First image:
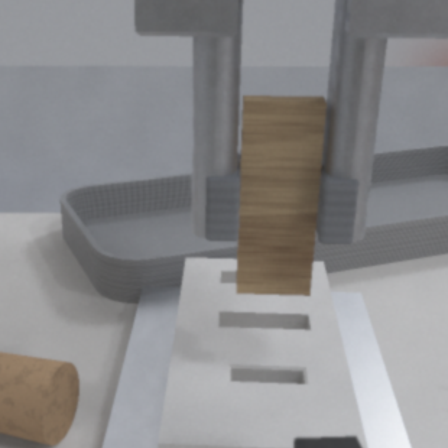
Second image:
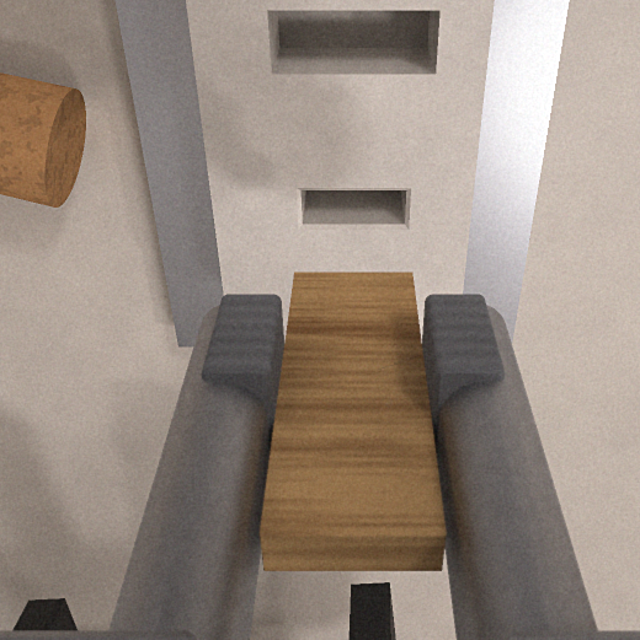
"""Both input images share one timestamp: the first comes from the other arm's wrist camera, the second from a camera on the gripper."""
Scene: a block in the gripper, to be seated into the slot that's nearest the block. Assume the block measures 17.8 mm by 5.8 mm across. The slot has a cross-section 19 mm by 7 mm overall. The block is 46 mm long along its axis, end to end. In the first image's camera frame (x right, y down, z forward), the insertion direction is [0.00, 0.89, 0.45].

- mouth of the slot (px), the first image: (267, 374)
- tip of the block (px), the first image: (272, 289)
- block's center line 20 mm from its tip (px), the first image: (277, 212)
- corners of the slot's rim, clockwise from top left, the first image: (230, 365), (303, 368), (305, 382), (230, 379)
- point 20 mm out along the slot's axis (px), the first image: (271, 305)
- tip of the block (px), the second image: (353, 287)
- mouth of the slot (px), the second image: (353, 209)
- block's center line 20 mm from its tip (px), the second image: (353, 374)
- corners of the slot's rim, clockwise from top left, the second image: (300, 191), (406, 191), (405, 226), (302, 226)
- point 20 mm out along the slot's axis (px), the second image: (353, 268)
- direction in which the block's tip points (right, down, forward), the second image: [0.00, -0.56, 0.83]
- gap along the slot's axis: 25 mm
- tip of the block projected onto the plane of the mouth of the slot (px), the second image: (353, 212)
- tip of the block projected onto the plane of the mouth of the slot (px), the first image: (267, 375)
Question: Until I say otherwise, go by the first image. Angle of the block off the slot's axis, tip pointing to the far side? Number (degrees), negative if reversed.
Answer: 0
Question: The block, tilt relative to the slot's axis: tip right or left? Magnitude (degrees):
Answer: 0 degrees
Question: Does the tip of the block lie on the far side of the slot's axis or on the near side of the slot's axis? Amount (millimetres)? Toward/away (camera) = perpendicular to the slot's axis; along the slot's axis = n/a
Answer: 1 mm to the near side
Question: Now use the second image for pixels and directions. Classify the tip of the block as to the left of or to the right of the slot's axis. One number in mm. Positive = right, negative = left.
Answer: 0
